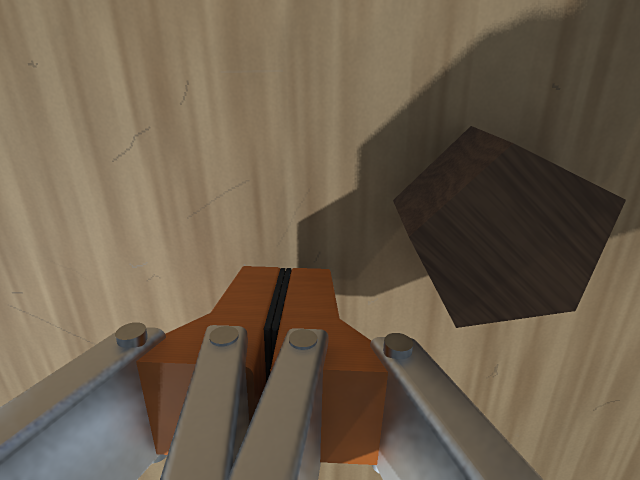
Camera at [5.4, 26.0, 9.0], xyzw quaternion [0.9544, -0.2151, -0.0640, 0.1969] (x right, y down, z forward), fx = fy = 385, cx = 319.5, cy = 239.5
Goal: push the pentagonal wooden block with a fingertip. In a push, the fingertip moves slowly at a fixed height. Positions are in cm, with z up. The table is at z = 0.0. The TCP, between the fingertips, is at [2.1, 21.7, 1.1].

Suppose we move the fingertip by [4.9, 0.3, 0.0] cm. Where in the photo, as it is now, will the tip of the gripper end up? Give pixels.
[479, 216]

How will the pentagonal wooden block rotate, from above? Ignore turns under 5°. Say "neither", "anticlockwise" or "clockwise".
clockwise
